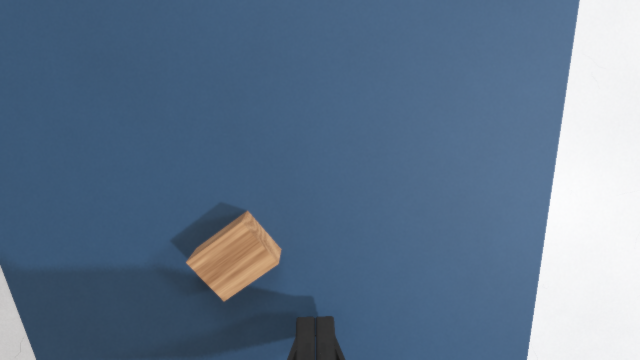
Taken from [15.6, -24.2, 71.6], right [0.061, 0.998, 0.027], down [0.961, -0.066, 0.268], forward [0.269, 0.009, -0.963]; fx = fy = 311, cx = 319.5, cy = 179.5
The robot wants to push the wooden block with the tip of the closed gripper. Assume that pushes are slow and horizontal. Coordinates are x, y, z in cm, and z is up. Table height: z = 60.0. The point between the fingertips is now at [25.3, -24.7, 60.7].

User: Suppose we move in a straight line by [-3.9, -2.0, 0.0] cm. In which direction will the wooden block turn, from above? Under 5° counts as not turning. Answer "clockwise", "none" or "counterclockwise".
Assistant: counterclockwise

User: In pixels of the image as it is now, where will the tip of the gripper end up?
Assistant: [258, 249]
